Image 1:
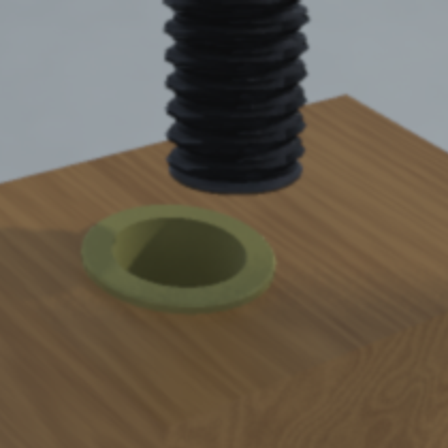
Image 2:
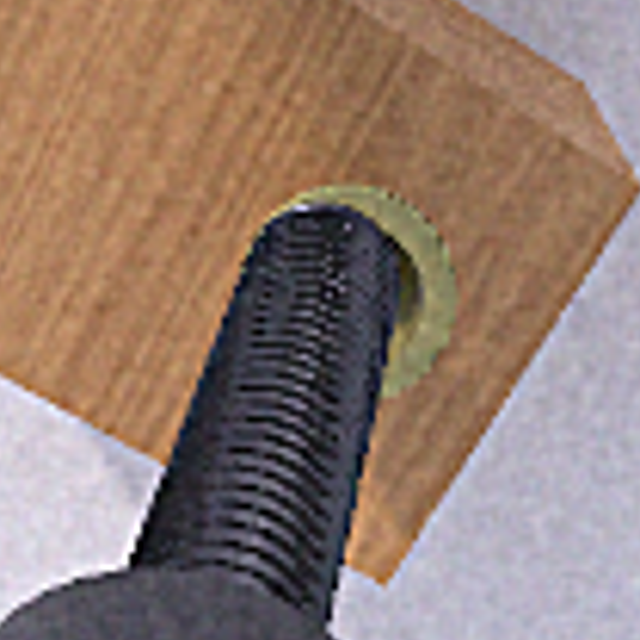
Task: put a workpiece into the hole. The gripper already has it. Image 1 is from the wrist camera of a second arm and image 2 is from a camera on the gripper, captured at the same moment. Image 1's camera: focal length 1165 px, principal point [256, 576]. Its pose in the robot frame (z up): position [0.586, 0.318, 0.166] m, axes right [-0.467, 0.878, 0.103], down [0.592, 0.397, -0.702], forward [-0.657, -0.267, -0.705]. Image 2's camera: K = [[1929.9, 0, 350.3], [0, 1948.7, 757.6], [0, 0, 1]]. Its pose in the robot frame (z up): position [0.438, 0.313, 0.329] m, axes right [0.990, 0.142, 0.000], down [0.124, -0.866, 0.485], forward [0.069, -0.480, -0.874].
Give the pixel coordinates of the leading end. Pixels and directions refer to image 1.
[235, 174]
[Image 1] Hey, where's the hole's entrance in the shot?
[179, 251]
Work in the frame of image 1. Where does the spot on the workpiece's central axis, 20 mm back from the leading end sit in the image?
[236, 22]
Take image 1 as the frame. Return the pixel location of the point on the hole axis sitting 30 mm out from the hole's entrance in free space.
[192, 46]
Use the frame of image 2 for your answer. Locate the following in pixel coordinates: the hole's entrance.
[347, 299]
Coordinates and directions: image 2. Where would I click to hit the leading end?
[324, 275]
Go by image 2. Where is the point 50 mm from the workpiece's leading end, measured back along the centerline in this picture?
[268, 465]
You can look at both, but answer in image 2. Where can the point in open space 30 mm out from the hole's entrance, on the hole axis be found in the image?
[346, 370]
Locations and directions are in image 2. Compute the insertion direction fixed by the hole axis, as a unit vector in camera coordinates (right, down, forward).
[0.00, -0.49, 0.87]
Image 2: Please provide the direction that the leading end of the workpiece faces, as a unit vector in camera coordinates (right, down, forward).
[0.11, -0.59, 0.80]
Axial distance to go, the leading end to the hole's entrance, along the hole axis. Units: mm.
13 mm
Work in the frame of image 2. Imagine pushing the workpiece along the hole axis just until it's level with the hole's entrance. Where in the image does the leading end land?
[325, 248]
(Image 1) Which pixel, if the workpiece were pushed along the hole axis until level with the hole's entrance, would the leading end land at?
[227, 254]
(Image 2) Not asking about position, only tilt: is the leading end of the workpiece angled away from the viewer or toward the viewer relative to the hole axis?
Toward
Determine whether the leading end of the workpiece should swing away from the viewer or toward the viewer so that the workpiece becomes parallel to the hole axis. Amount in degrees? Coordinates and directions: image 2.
Away, 8 degrees
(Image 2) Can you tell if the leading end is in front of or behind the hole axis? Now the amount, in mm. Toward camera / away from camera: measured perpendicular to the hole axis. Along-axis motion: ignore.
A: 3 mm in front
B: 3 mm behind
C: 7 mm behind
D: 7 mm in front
D
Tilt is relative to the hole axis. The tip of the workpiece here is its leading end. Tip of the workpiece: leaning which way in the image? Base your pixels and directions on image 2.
Right
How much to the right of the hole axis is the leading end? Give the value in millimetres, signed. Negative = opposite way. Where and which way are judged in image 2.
-3
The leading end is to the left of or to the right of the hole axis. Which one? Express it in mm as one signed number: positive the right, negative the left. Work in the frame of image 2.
-3
